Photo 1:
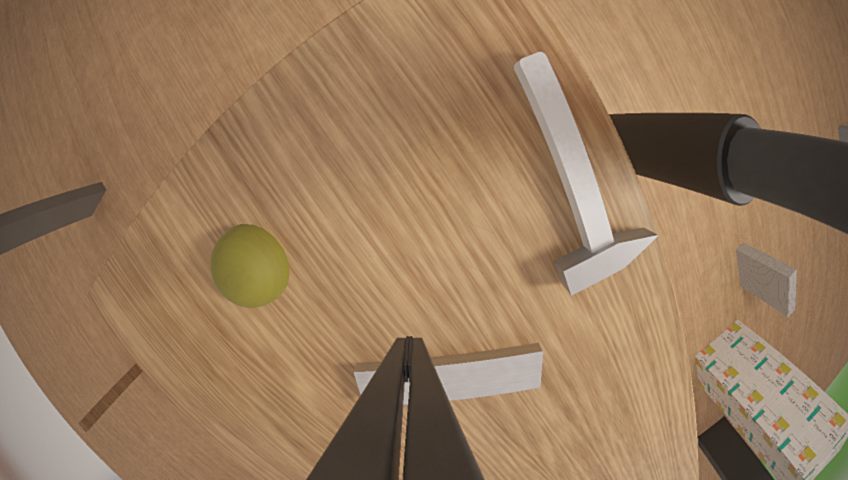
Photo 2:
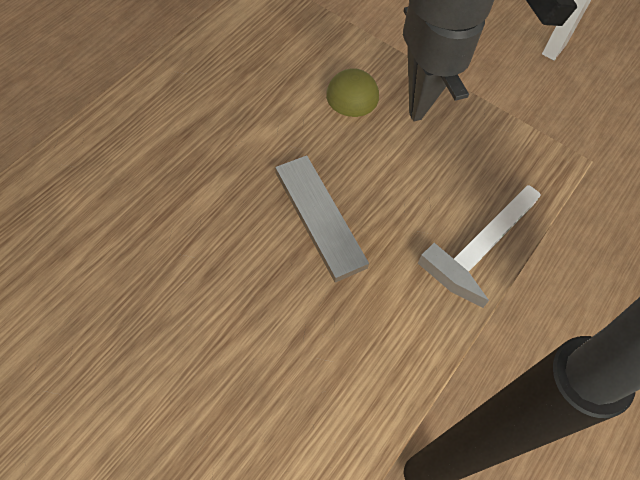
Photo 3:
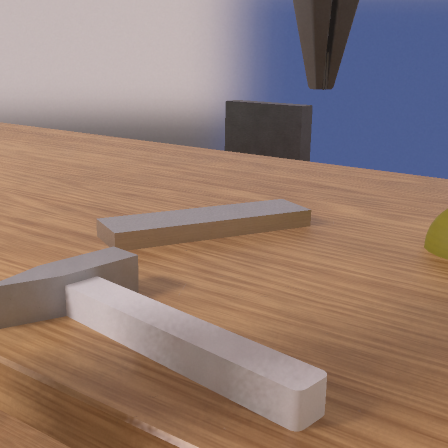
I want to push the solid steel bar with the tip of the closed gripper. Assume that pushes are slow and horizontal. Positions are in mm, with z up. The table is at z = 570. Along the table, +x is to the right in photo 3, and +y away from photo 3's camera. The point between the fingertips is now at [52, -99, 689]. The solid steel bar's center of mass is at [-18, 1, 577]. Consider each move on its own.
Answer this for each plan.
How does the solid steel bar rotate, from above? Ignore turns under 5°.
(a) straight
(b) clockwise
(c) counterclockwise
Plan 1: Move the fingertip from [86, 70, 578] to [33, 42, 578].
a
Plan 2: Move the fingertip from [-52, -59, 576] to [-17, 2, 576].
b
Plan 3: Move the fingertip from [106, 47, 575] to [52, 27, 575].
a
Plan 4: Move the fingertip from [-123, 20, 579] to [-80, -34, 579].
c
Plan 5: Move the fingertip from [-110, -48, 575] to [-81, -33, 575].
a
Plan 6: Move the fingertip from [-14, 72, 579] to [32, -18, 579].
b
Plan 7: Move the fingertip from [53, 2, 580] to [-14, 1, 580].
c
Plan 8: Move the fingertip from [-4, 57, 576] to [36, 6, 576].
b
